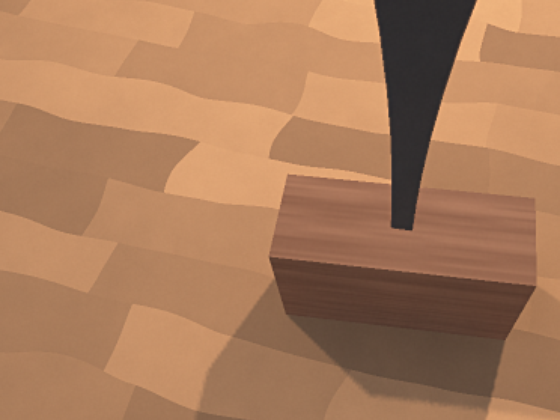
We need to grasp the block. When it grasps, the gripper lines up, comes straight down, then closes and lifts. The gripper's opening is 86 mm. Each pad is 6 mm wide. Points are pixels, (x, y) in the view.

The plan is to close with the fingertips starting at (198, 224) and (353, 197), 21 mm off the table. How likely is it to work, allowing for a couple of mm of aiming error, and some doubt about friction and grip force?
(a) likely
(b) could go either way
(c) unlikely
c
